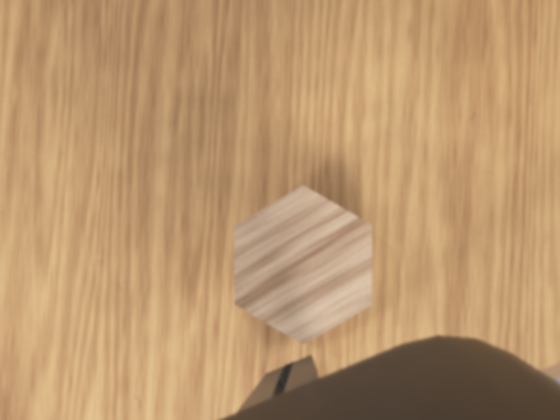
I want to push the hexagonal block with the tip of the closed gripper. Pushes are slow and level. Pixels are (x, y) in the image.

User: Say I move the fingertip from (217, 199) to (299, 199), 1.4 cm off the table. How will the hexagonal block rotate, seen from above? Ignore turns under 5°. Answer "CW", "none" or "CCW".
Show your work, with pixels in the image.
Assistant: In the image, it goes mostly right.
The center of mass is at (305, 263).
The push's line passes above the center of mass.
Pushing right, above the center of mass, turns it clockwise.
Answer: CW
